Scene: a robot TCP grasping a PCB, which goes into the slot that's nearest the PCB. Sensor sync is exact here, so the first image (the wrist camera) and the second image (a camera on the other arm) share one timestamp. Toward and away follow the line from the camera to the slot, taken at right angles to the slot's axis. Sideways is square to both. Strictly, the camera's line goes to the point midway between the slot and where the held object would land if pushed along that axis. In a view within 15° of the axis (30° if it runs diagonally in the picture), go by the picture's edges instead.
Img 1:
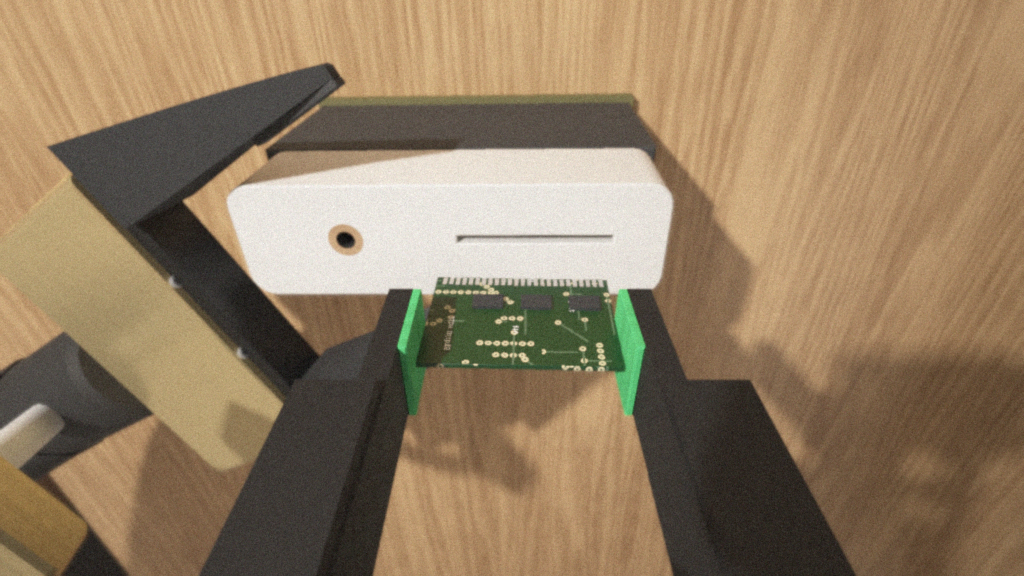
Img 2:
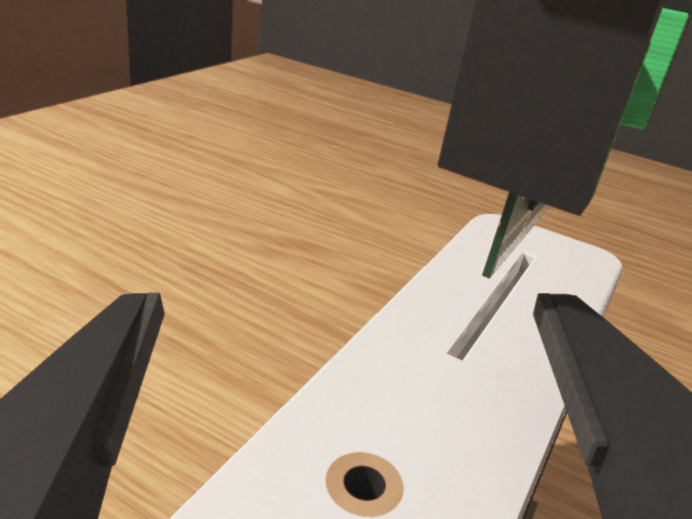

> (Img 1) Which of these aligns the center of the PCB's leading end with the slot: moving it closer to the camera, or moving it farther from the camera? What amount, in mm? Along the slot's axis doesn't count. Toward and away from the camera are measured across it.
Closer, 3 mm
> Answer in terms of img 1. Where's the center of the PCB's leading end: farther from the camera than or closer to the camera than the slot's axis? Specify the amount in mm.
Farther, 3 mm
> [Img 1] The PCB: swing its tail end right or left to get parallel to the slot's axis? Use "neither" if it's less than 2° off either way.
neither
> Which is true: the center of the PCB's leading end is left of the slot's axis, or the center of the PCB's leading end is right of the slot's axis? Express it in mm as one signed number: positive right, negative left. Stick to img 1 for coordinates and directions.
-4
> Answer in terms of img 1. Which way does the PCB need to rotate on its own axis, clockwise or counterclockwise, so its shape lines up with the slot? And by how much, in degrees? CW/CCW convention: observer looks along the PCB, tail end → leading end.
Counterclockwise, 1°
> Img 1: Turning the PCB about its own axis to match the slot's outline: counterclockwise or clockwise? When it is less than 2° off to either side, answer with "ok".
ok
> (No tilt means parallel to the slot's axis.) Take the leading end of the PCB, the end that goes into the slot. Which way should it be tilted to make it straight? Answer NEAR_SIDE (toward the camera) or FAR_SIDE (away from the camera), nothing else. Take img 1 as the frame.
FAR_SIDE
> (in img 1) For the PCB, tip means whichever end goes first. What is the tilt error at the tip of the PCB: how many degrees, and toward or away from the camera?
2° toward the camera
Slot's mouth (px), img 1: [534, 239]
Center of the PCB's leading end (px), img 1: [521, 280]
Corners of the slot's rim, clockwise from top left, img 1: [456, 236], [614, 235], [613, 243], [457, 243]
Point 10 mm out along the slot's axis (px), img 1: [535, 253]
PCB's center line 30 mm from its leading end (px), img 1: [520, 344]
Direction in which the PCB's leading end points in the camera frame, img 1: [0.03, -0.58, 0.81]
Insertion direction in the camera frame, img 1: [0.03, -0.55, 0.84]
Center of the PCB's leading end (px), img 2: [528, 227]
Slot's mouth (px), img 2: [498, 298]
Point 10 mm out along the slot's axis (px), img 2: [508, 262]
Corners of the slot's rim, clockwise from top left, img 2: [524, 252], [535, 256], [462, 359], [449, 353]
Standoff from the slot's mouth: 22 mm
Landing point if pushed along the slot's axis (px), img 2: [503, 310]
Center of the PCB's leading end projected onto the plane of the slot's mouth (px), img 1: [522, 246]
